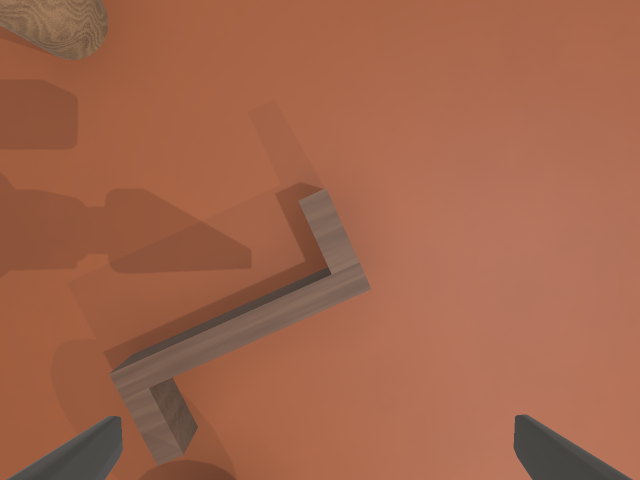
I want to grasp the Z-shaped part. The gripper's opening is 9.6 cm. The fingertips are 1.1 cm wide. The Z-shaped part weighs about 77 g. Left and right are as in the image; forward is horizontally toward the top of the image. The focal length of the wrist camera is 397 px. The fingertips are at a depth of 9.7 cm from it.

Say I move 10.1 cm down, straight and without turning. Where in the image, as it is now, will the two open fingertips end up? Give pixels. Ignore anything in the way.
[222, 314] and [414, 313]

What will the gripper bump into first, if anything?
Nothing
